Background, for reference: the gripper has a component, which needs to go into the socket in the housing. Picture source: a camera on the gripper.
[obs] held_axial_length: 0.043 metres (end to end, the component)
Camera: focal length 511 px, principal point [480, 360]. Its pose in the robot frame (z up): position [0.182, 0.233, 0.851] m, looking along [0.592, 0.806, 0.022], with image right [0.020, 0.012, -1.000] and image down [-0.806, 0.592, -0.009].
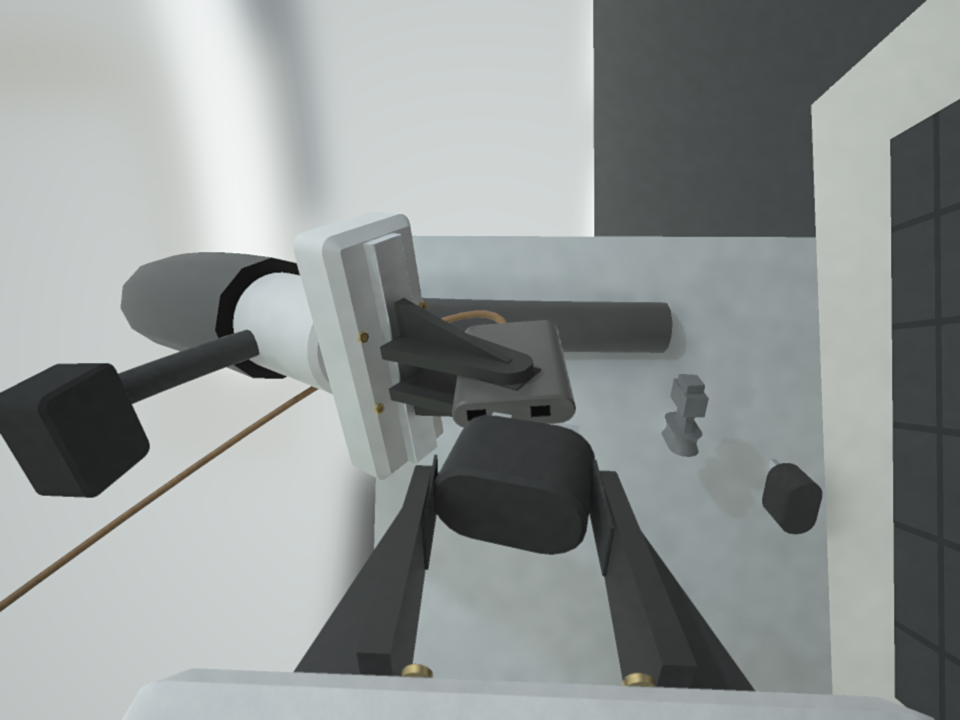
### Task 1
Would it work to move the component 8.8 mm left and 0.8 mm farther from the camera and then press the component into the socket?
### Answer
No. Tilt the component's back end 13° right and 2° farther from the camera, pivoting on its leading end. Roll it 6° counterclockwise, as seen from its back end. Then make that move, and guide it straight in.
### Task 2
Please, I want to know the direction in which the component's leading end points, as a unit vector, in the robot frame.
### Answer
[0.87, 0.44, -0.25]
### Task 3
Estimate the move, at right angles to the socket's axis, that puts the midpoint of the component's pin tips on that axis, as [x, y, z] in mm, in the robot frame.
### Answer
[-0.6, 1.5, 8.7]
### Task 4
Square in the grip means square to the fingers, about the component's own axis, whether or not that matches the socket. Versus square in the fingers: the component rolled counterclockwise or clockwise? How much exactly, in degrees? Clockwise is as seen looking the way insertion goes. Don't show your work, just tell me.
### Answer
0°
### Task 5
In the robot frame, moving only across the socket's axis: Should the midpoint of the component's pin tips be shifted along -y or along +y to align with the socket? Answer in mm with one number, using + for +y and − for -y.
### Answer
1.5
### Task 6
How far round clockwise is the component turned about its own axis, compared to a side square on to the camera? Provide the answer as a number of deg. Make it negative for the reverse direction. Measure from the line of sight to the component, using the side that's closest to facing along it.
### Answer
-12
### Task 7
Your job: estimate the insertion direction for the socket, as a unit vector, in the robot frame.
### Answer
[0.90, 0.44, -0.01]
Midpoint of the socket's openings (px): [508, 413]
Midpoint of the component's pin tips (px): [535, 423]
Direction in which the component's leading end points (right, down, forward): [0.27, -0.44, 0.86]
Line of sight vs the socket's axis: 34°
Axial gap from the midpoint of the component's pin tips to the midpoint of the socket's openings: 7.9 mm
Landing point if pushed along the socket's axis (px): [533, 409]
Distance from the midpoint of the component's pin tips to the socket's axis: 8.8 mm
